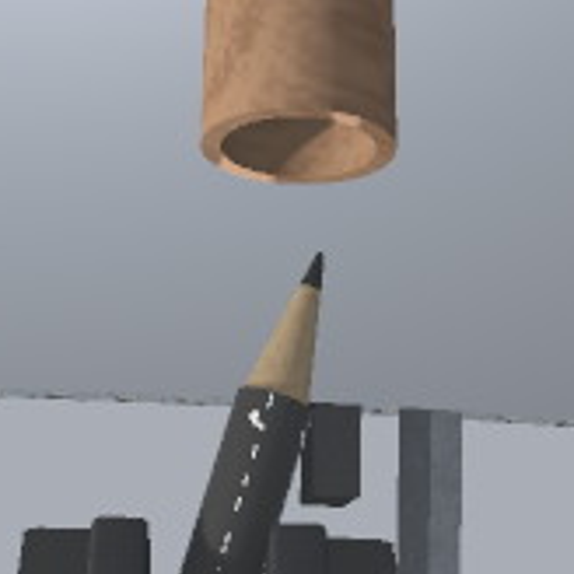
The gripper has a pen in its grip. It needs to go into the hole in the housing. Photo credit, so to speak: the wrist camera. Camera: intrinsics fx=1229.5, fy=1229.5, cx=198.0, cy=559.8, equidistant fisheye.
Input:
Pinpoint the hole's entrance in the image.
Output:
(298, 148)

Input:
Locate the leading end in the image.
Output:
(320, 254)

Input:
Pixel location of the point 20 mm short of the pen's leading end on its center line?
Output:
(268, 421)

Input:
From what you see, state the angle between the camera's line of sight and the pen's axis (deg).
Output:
70

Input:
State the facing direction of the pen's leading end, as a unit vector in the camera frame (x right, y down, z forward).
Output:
[0.30, -0.95, 0.08]

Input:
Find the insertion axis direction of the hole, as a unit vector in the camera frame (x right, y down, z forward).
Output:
[0.03, -1.00, 0.07]

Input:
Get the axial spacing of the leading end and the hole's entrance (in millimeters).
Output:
5.2

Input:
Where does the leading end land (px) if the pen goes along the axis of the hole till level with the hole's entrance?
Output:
(321, 210)

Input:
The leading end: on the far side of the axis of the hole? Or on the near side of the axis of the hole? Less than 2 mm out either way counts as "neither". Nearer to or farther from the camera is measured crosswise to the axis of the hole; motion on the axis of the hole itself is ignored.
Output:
far side

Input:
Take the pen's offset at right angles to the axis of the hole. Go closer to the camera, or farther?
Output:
Closer.
